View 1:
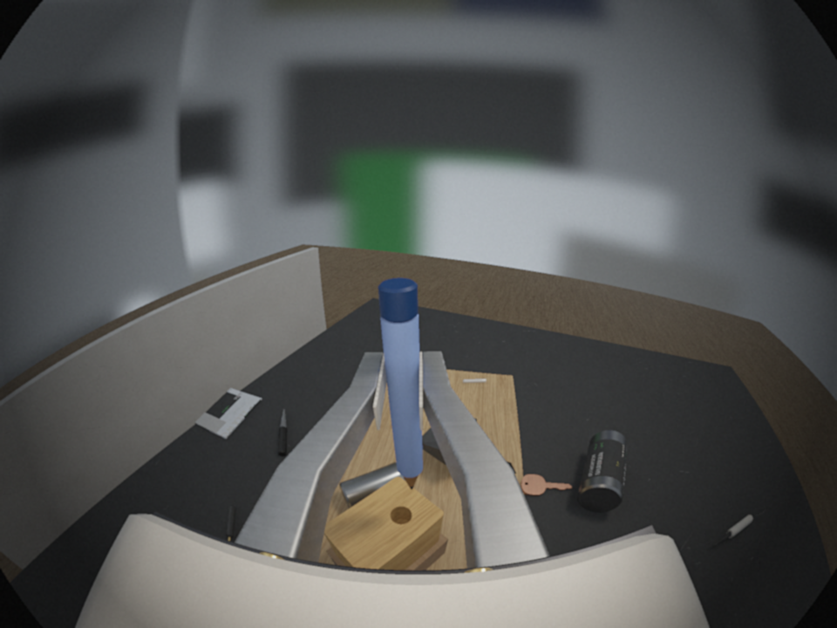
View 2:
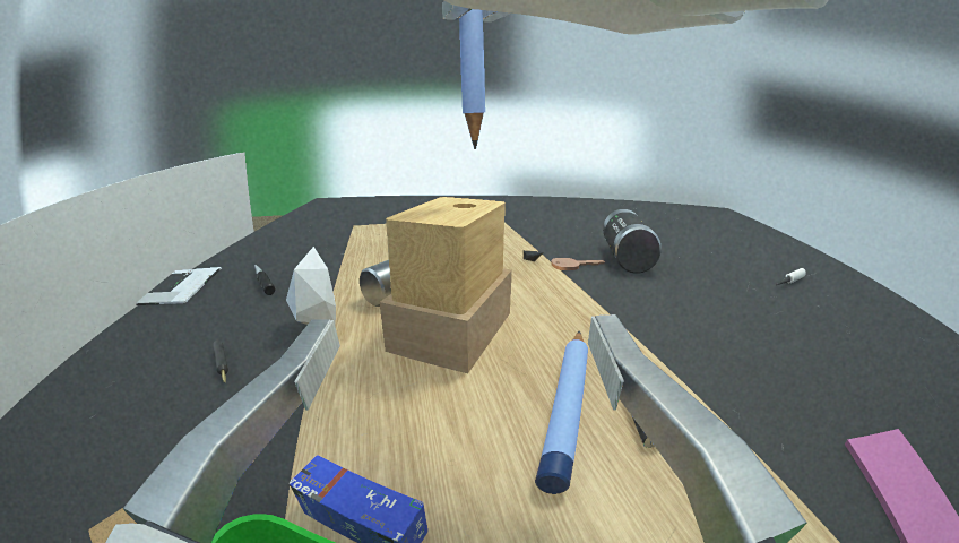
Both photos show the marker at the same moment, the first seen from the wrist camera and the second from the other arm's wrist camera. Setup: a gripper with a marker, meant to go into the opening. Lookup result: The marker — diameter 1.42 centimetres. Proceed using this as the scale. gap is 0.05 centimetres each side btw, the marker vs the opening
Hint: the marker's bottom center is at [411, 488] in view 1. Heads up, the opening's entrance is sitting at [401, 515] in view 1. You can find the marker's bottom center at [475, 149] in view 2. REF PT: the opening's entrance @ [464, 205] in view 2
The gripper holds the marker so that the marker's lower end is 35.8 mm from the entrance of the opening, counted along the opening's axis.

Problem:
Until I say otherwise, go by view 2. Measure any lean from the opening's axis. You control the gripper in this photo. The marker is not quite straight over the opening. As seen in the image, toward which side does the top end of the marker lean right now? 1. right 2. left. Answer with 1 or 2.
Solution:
2

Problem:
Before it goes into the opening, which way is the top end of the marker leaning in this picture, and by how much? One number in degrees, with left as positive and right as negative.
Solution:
2°

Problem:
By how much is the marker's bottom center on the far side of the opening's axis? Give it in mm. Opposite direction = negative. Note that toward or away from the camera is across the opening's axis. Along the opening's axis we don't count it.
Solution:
3.2
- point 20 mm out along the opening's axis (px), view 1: [400, 501]
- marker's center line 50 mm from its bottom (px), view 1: [407, 435]
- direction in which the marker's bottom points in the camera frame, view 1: [0.03, 0.91, 0.42]
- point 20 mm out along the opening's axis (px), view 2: [464, 174]
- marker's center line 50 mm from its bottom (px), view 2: [472, 70]
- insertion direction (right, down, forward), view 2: [-0.01, 0.93, 0.37]
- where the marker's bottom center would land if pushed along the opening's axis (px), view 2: [474, 204]
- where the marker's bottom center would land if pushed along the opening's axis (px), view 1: [411, 514]

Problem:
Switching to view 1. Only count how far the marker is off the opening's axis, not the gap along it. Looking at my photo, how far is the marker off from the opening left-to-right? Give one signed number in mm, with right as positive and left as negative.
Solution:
+7.2 mm

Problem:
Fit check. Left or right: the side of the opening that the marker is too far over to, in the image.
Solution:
Right
